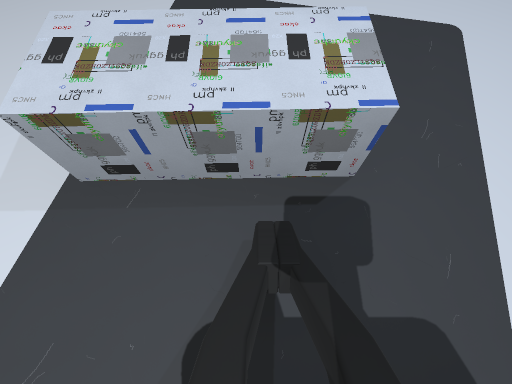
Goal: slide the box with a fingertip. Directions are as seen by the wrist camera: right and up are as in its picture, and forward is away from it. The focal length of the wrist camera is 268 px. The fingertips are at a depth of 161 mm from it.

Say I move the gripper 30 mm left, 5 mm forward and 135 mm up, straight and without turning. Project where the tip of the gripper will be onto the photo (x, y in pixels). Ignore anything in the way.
(223, 14)

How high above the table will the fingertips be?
66 mm

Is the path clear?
No.

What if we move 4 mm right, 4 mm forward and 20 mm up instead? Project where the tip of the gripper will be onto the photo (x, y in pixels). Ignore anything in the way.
(279, 200)

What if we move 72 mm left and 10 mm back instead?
(147, 236)

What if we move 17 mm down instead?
(273, 262)
